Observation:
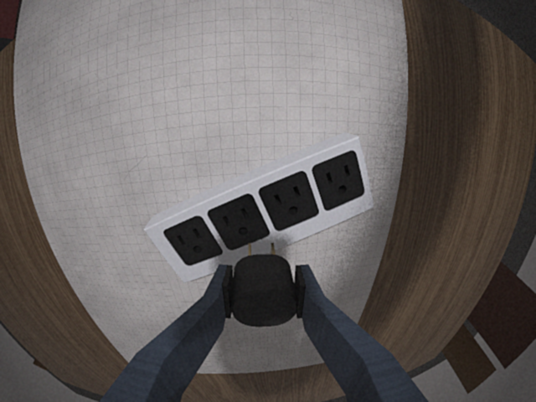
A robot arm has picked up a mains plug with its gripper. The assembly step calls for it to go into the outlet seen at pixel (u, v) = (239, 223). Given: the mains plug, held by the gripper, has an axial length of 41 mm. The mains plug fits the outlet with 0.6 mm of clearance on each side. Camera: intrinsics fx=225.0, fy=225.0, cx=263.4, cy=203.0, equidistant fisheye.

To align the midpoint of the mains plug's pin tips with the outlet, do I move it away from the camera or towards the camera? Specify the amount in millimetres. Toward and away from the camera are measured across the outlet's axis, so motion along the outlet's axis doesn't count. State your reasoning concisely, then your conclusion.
Tip at x=261, y=254, outlet at x=239, y=223
Gap along the axis ≈ 20.5 mm
Pushed straight in, it lands at x=258, y=235
Its miss has a component of 12.9 px away from the camera
Scale that way ≈ 1.33 px/mm
Offset = 12.9 / 1.33 = 9.7 mm
Answer: 9.7 mm towards

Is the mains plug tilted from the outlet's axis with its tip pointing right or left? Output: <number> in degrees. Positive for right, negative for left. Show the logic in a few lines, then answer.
Tip at x=261, y=254
30 mm back along its center line: x=263, y=292
If it were straight, that would be at x=266, y=291
The difference has a component of 2.8 px left
At about 2.1 px/mm, that's 2.8 / 2.1 = 1.3 mm
Its rear end leans asin(1.3 / 30) = 2° that way, so its tip points right
Answer: 2

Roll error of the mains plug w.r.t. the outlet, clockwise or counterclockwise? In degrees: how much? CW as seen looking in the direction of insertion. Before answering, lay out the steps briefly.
Across its tip, its midline runs from x=248, y=254 to x=273, y=253
Matched to the outlet, that would run from x=249, y=257 to x=272, y=250
So it's rolled about 22° clockwise
Answer: 22 degrees clockwise

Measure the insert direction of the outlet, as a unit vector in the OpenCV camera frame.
[-0.09, -0.40, 0.91]
